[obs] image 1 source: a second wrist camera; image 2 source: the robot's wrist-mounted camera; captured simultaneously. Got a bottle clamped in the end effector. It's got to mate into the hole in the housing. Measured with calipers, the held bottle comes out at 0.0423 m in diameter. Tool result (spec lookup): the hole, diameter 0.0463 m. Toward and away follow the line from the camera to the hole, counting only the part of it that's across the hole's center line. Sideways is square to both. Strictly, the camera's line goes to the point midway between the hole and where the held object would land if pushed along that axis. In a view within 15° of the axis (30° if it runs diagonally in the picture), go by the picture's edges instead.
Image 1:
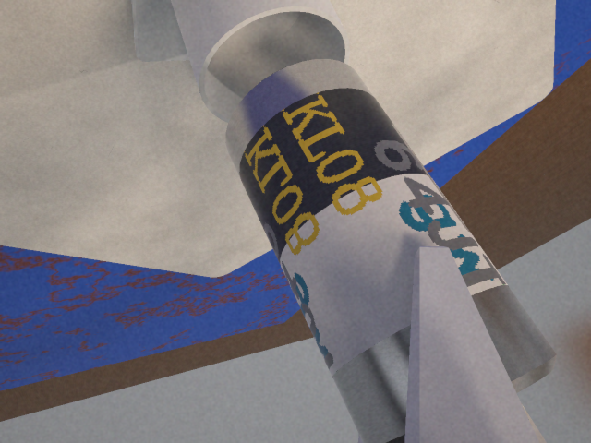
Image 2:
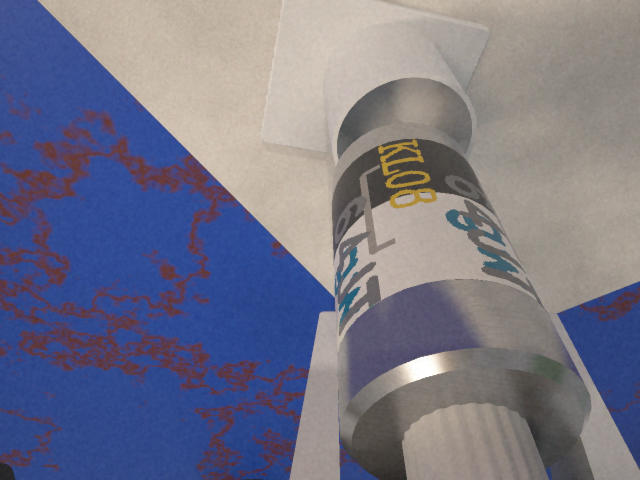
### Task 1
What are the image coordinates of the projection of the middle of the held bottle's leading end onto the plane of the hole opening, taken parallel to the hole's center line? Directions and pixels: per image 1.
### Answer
(271, 63)
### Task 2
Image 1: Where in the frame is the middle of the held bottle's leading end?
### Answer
(293, 116)
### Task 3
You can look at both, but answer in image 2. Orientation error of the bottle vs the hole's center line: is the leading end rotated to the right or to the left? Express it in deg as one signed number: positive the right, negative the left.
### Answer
1
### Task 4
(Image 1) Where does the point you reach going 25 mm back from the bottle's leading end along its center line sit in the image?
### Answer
(332, 184)
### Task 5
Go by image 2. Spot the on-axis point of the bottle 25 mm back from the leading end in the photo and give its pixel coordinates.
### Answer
(411, 231)
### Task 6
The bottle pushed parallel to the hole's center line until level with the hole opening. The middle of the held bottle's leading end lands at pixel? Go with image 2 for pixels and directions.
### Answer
(387, 147)
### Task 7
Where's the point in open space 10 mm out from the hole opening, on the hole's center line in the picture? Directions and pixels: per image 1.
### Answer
(286, 99)
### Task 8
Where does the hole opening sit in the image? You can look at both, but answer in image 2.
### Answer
(404, 142)
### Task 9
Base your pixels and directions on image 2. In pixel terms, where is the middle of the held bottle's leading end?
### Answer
(399, 183)
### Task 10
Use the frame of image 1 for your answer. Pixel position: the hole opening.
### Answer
(276, 75)
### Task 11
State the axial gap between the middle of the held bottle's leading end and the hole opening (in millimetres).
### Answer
21.1 mm
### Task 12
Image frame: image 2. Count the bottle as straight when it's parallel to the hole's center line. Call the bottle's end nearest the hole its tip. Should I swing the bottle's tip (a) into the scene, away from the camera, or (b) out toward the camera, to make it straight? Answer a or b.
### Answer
b
